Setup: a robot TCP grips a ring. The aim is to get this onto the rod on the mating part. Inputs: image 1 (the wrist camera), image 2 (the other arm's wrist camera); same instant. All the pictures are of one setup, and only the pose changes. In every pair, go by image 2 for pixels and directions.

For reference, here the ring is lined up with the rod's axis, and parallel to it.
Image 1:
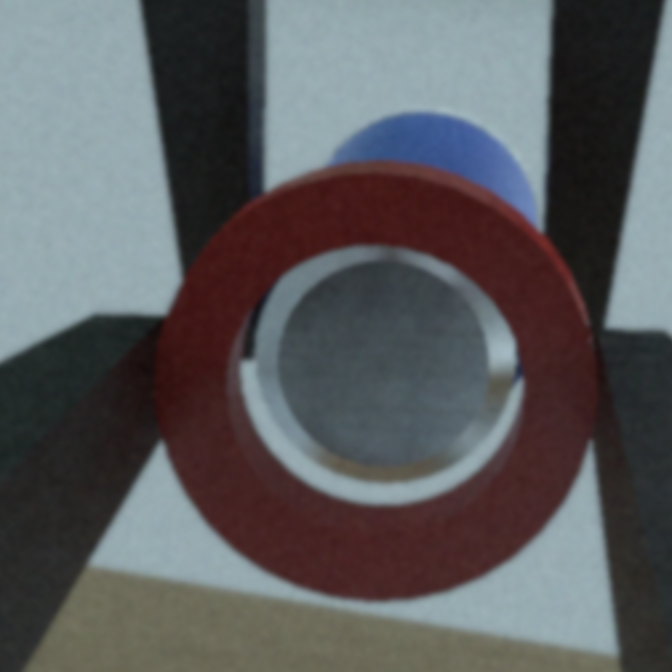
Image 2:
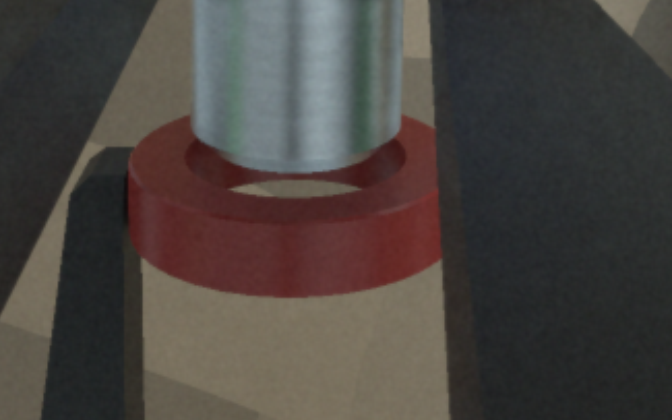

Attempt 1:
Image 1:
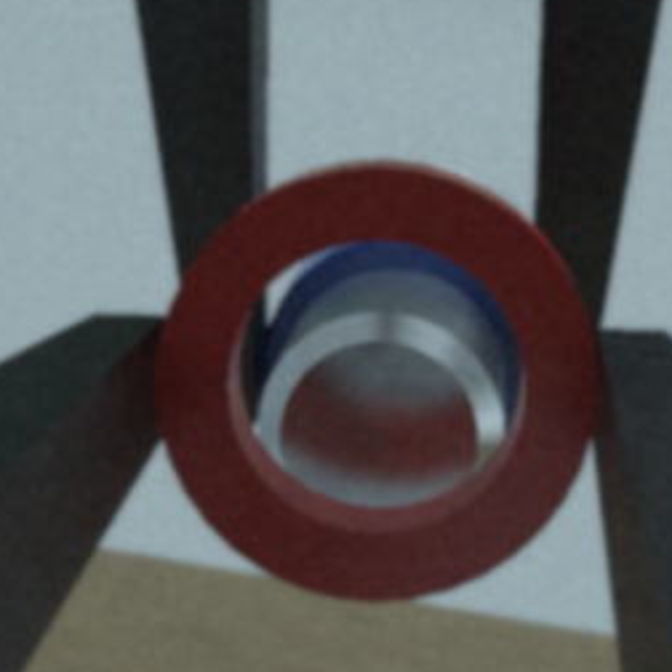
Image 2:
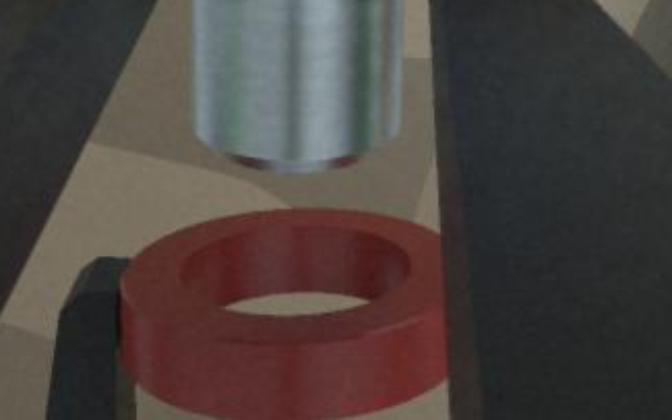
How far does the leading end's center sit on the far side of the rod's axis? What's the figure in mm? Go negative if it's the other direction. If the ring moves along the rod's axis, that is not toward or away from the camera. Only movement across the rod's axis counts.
-8.3
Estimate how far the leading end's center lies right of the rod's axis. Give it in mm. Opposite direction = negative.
0.1

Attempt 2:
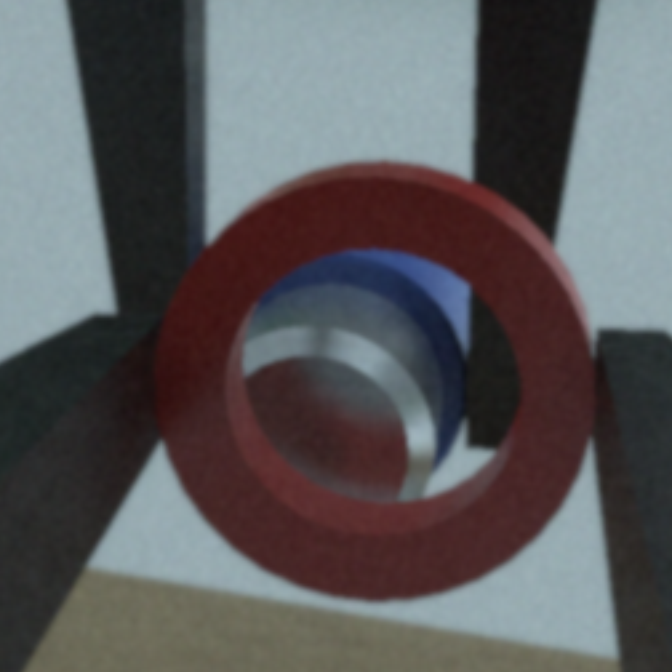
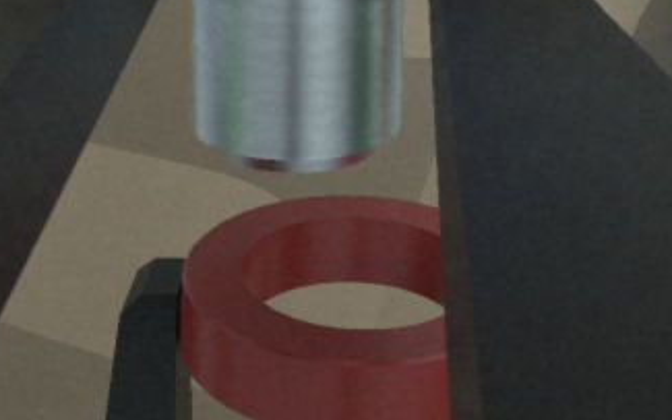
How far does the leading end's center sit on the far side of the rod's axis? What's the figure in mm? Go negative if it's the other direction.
-9.8
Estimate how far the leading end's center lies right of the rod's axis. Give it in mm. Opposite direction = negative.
6.1

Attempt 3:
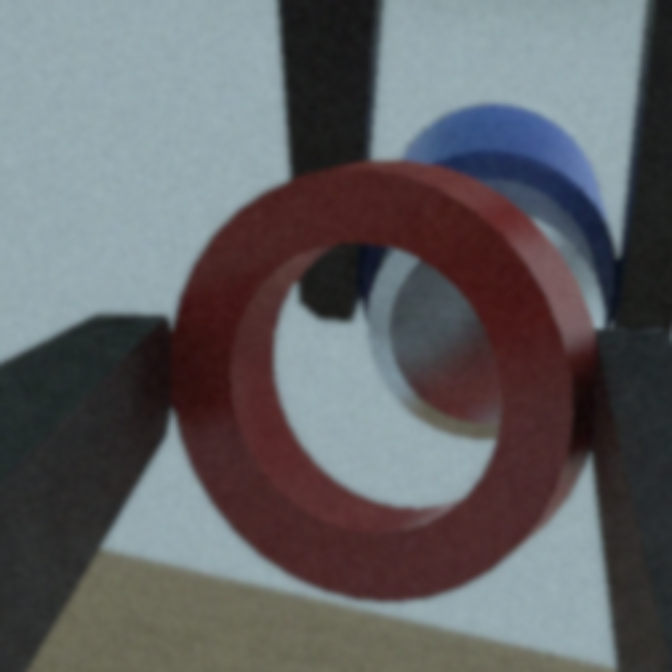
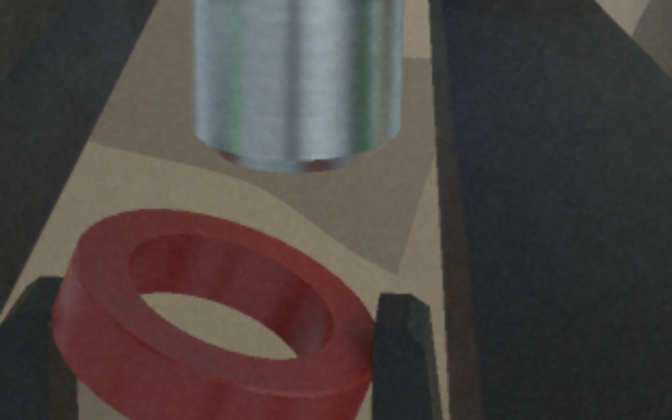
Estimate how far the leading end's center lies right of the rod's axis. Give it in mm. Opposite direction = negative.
-6.2

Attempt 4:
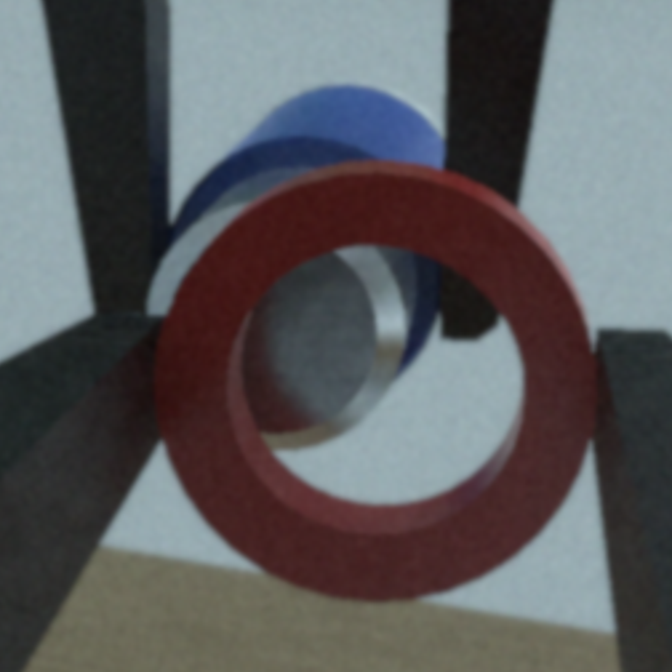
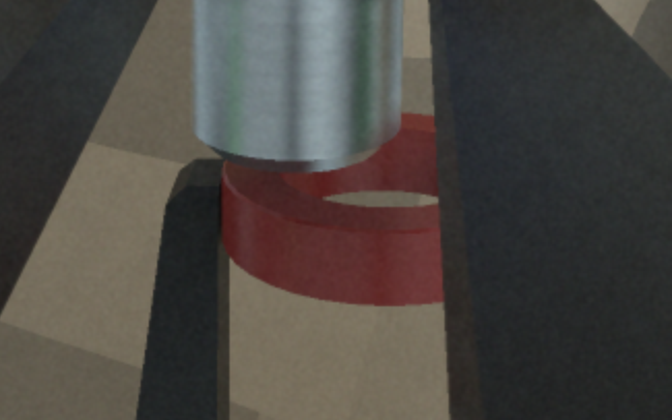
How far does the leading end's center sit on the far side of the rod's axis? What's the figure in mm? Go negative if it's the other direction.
1.5
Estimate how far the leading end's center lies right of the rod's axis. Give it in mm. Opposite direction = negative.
8.9
